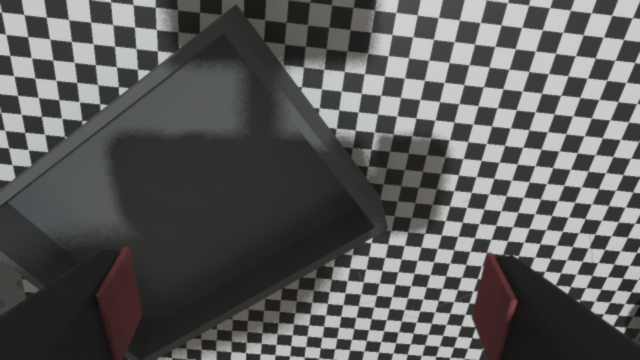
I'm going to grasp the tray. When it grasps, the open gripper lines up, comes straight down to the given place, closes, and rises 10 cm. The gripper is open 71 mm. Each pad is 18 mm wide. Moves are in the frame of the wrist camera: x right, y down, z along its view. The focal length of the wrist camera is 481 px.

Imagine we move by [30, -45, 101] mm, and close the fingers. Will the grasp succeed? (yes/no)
no

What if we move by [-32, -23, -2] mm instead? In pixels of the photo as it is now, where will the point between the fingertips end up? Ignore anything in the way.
[151, 170]

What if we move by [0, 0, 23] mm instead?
[310, 264]
